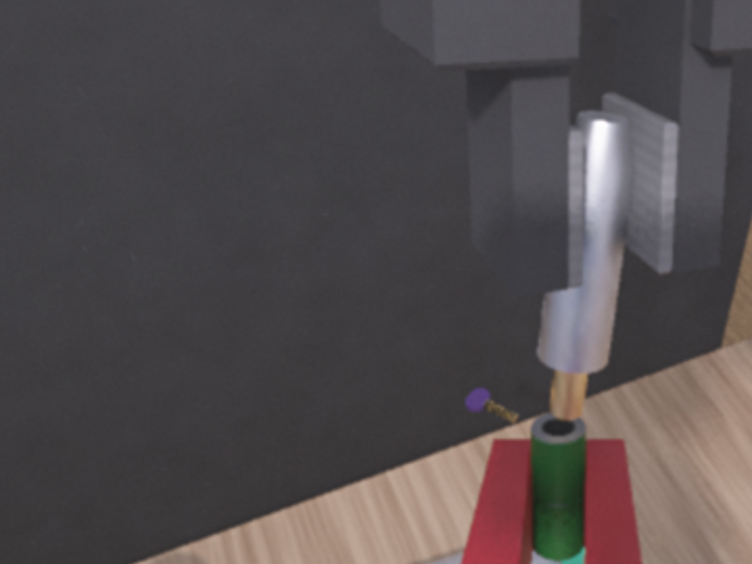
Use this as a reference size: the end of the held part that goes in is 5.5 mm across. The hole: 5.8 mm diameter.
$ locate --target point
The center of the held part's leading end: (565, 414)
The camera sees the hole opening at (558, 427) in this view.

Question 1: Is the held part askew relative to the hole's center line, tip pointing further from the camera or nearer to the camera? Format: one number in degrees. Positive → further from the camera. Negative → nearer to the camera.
-0.8
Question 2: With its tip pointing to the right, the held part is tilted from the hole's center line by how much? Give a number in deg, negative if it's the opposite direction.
-6.2
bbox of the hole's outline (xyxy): [541, 418, 575, 436]
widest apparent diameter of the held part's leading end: 23 px
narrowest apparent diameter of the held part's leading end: 12 px
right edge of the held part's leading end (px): (576, 415)
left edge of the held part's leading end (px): (554, 414)
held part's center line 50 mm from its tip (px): (602, 123)
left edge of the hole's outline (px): (541, 427)
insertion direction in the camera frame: [-0.02, 0.94, 0.34]
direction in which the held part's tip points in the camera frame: [-0.13, 0.94, 0.32]
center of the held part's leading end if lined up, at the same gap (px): (558, 417)
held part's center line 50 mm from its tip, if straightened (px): (566, 122)
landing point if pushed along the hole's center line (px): (565, 425)
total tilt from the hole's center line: 6.3°
